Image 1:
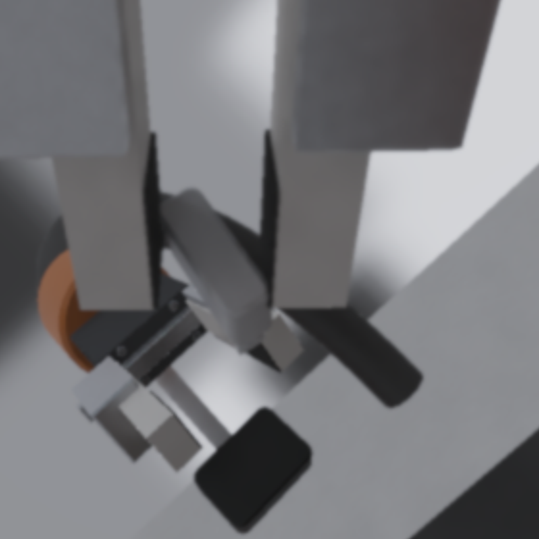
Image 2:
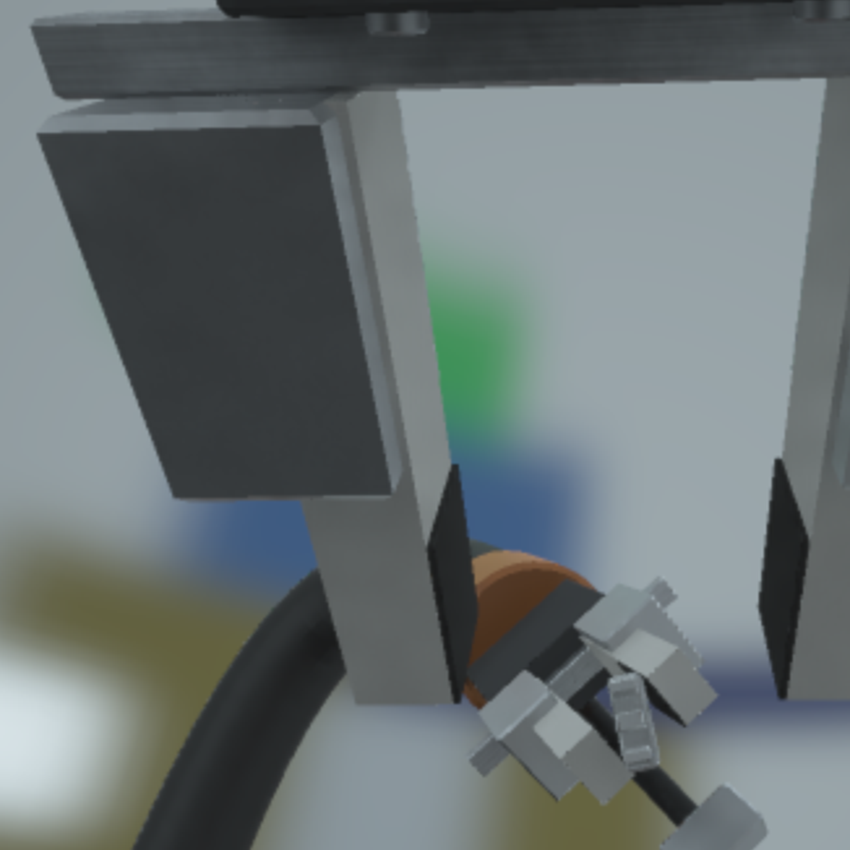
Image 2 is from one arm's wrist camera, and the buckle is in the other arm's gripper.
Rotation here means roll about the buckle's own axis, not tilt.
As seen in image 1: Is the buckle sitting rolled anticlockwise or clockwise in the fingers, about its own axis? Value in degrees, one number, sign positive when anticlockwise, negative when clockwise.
31.5

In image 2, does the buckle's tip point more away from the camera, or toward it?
toward
